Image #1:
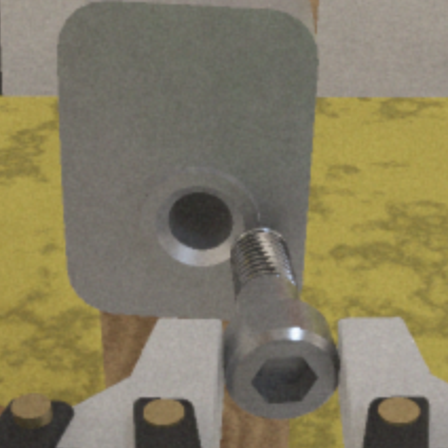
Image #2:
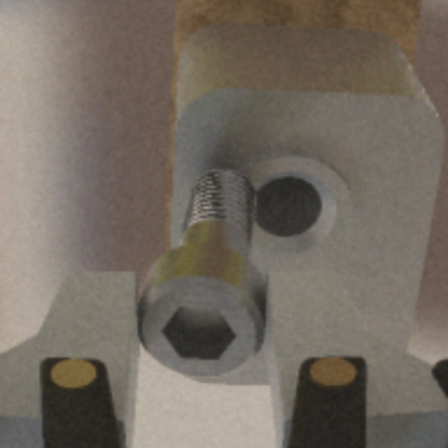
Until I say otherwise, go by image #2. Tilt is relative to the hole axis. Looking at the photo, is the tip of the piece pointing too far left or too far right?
It's pointing too far right.
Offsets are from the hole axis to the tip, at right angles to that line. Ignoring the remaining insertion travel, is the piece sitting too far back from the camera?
No.
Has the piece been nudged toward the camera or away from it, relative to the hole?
Toward it
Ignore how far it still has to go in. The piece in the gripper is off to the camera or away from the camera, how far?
To the camera, 5 mm.
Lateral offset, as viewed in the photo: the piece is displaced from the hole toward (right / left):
Left
